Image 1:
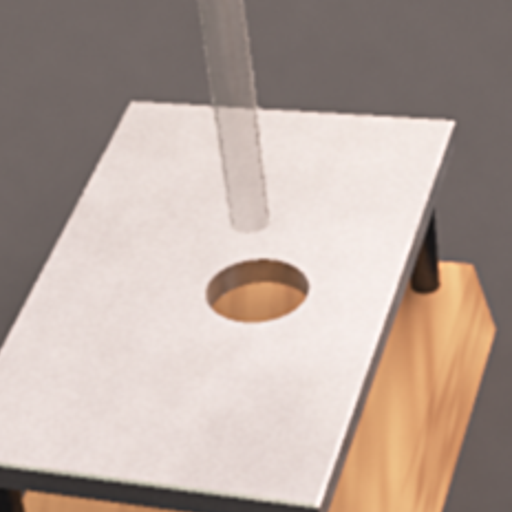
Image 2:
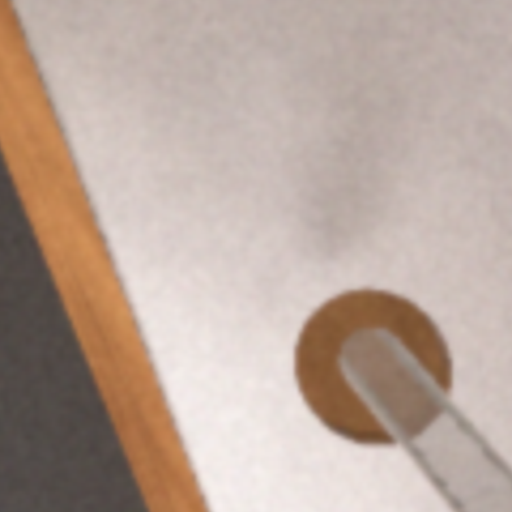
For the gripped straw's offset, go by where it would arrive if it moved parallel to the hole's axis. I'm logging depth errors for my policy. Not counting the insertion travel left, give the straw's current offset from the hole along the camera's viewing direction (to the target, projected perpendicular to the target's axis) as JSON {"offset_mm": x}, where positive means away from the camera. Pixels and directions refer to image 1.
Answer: {"offset_mm": -7.9}
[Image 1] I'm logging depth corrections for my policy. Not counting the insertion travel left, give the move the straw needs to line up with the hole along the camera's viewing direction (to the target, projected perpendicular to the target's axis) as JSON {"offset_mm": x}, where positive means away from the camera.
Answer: {"offset_mm": 7.9}
